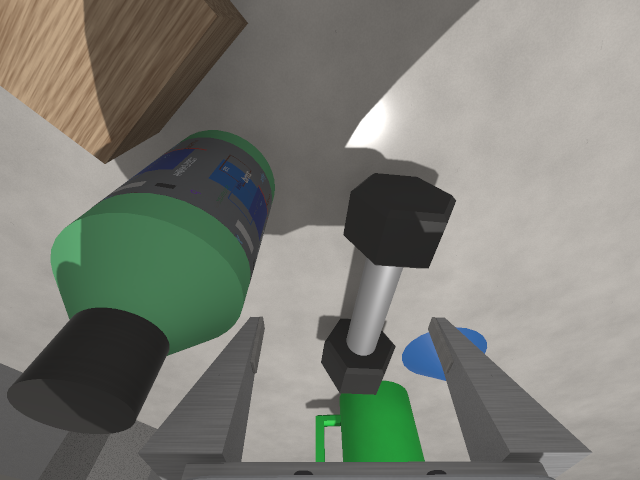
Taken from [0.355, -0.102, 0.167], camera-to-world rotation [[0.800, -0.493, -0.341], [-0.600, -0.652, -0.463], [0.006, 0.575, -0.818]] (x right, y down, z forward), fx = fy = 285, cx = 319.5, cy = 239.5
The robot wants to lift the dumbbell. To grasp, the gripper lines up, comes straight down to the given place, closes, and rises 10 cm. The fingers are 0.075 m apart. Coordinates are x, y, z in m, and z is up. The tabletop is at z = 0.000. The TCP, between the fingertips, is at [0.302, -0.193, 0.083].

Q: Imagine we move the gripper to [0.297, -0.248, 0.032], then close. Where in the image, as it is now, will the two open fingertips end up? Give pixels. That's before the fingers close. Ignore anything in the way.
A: [324, 305] and [431, 306]

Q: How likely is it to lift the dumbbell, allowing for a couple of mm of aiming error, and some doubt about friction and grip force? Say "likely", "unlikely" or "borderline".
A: unlikely

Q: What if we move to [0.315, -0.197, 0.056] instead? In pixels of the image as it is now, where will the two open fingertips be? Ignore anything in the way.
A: [294, 273] and [437, 274]

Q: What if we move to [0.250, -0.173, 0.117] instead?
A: [115, 418] and [310, 418]

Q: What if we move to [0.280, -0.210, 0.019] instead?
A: [271, 271] and [379, 272]

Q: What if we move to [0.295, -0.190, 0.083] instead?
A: [247, 324] and [412, 324]
